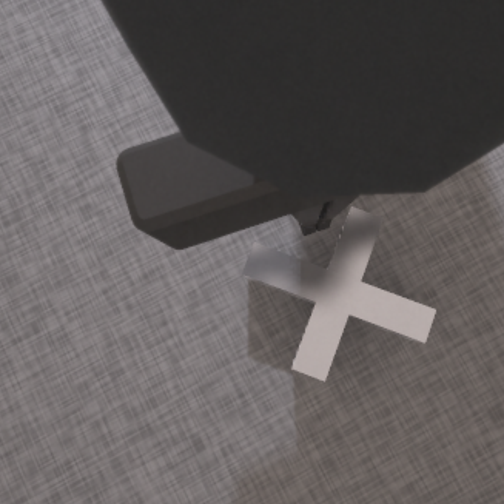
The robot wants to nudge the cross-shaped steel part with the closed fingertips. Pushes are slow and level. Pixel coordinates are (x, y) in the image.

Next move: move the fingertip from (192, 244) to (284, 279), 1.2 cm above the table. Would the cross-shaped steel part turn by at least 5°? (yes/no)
no
